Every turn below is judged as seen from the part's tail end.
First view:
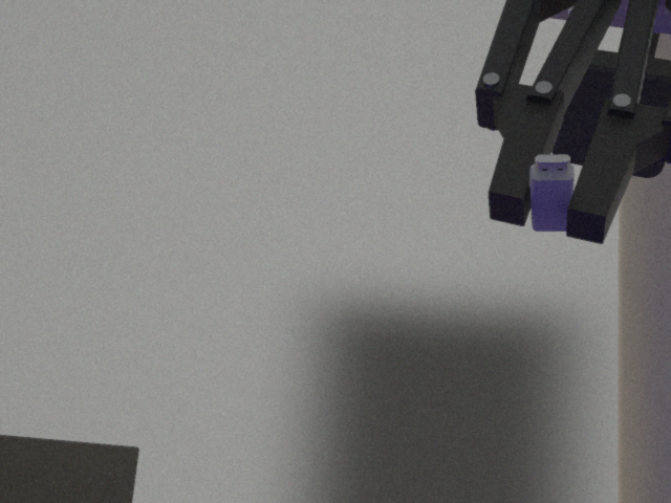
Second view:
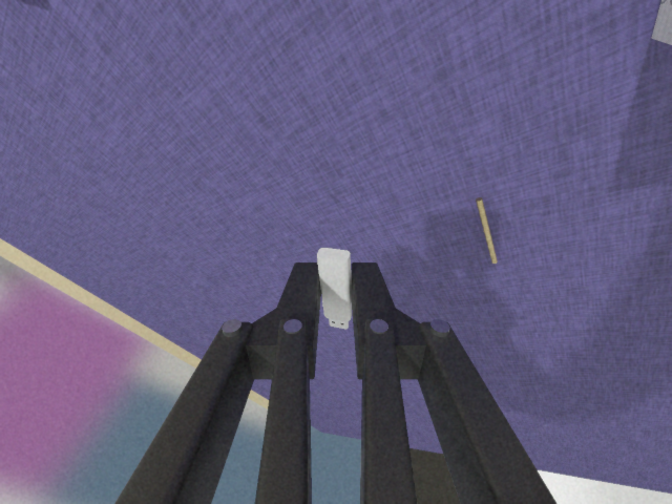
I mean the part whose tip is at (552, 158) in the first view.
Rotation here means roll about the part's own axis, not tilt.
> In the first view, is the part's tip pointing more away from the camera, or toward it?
toward

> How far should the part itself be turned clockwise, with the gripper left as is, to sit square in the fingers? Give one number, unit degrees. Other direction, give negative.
-15
